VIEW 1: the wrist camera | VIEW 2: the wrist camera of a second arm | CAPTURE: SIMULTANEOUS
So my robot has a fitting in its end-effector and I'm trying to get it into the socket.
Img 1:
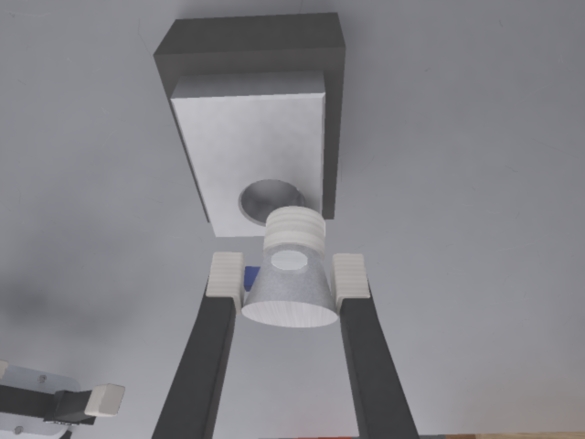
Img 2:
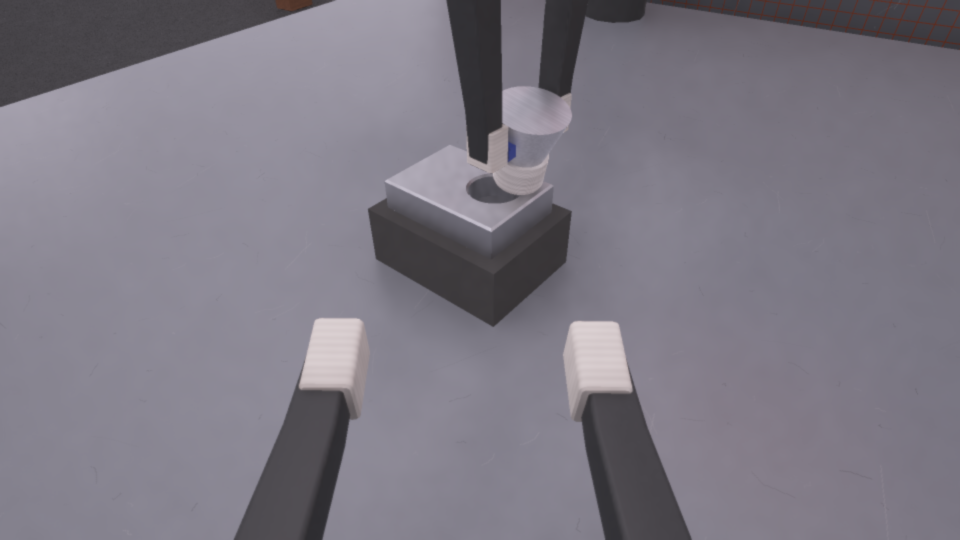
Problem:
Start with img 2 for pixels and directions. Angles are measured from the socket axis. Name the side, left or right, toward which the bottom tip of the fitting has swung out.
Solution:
left
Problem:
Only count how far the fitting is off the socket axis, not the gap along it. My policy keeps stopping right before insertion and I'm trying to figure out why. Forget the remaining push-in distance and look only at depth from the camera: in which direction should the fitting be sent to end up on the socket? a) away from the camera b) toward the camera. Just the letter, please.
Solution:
b
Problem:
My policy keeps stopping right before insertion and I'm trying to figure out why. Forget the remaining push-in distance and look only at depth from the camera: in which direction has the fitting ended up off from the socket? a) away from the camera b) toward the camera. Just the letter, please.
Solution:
a
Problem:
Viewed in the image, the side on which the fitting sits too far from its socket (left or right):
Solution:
Right
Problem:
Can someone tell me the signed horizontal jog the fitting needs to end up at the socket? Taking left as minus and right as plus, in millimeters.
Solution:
-10 mm
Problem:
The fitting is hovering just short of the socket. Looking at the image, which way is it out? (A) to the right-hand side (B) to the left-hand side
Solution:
A
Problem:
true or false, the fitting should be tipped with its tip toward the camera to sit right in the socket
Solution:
true
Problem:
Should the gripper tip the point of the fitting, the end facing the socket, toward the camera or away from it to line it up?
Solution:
Toward the camera
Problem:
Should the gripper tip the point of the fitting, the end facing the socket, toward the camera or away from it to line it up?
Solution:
Toward the camera
